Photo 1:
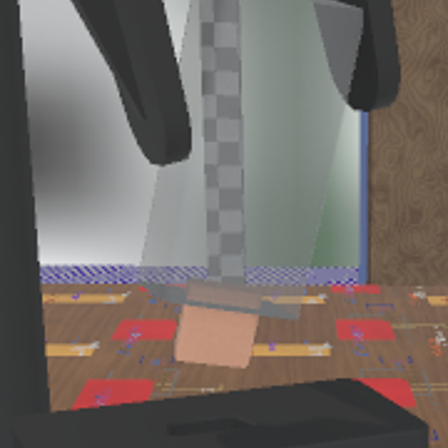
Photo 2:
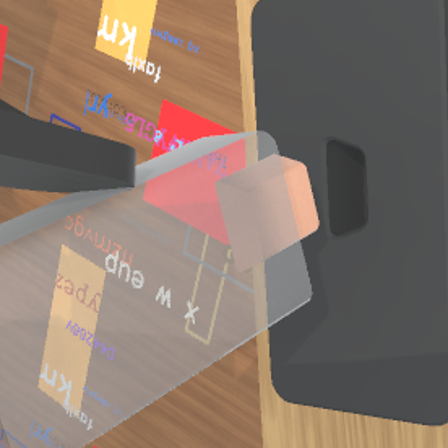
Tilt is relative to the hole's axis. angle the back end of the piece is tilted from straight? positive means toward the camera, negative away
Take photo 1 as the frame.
-2°

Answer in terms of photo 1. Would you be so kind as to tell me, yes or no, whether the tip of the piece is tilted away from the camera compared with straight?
No

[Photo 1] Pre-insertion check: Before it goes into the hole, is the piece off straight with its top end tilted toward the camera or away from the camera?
Its top end is tilted 2° away from the camera.

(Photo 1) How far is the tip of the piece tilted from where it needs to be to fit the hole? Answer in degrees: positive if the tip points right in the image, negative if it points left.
-13°

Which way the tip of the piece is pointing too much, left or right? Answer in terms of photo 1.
It points too much to the left.

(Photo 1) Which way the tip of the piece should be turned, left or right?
It should be turned to the right.
